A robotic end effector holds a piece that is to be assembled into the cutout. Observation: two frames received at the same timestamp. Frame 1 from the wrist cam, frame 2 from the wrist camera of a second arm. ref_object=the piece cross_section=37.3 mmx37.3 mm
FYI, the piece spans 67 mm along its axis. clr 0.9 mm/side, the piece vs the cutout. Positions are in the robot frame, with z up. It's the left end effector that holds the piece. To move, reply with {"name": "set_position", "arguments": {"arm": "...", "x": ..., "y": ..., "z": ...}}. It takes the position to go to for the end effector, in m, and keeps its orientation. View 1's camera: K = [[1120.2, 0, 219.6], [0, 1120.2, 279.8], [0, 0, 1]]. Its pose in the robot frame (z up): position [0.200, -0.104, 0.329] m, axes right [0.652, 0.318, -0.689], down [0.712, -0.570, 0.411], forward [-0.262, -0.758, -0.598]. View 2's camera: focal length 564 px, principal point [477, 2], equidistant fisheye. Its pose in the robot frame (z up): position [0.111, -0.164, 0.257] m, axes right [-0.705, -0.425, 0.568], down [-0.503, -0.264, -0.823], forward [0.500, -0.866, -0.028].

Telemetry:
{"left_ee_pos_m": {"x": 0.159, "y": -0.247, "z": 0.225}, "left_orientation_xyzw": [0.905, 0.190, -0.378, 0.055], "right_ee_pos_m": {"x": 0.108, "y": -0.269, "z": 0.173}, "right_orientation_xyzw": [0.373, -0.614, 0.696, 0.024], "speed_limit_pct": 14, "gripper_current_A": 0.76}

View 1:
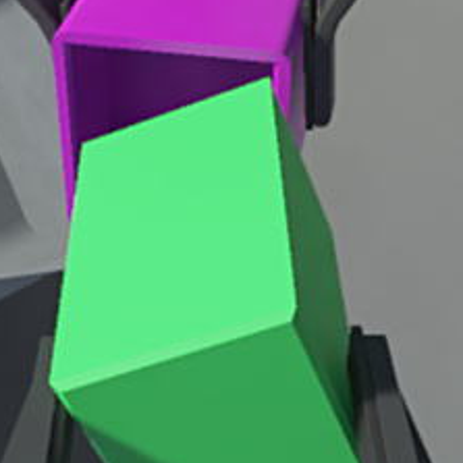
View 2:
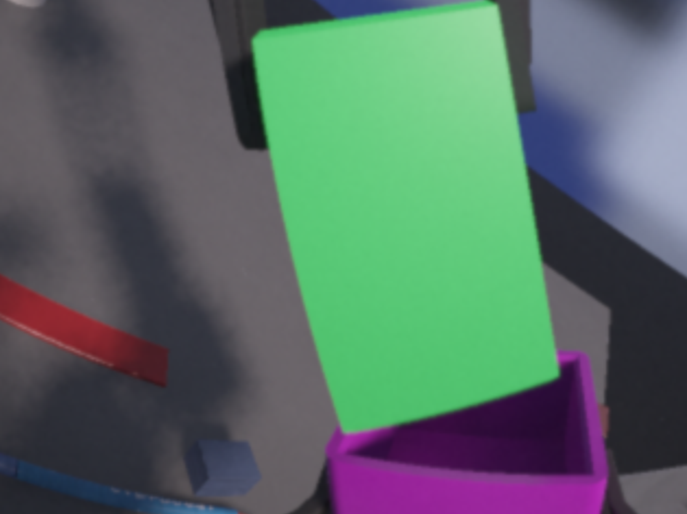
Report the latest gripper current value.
0.76 A

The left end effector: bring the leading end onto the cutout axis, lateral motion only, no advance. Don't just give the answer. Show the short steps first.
Now at {"x": 0.159, "y": -0.247, "z": 0.225}
Move by {"x": -0.009, "y": 0.001, "z": 0.005}
x: 0.159 - 0.009 = 0.150
y: -0.247 + 0.001 = -0.246
z: 0.225 + 0.005 = 0.230
Answer: {"name": "set_position", "arguments": {"arm": "left", "x": 0.150, "y": -0.246, "z": 0.230}}

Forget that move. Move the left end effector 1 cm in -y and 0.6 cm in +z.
{"name": "set_position", "arguments": {"arm": "left", "x": 0.159, "y": -0.257, "z": 0.231}}
